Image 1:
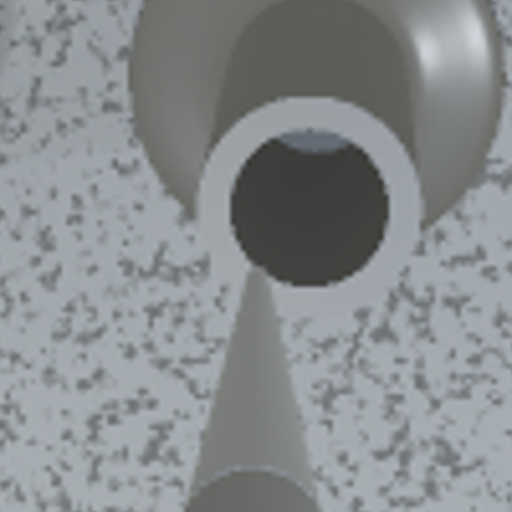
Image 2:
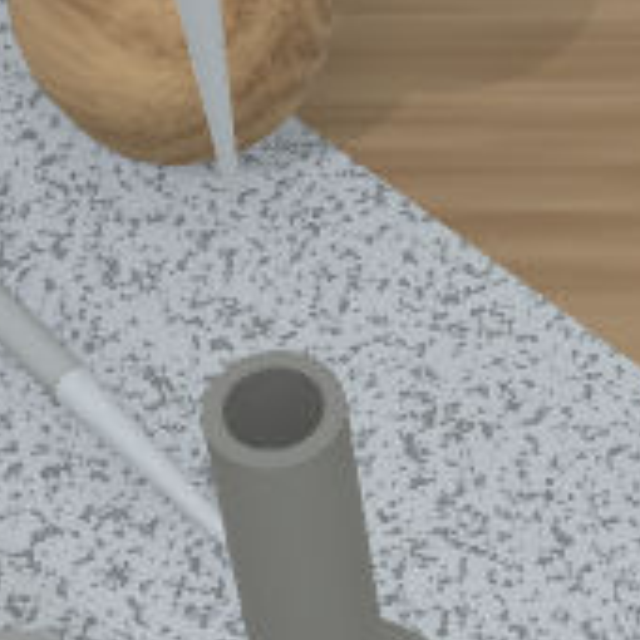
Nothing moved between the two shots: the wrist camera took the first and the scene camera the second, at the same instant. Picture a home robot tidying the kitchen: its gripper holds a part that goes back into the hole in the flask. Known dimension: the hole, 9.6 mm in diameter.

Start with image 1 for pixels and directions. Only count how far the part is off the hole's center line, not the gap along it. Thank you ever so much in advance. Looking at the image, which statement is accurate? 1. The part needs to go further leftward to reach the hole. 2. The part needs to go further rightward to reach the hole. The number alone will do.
2
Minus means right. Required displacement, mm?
-2.4 mm
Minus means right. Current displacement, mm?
2.4 mm
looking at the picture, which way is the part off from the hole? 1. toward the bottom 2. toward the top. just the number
2
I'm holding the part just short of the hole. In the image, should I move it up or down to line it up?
down
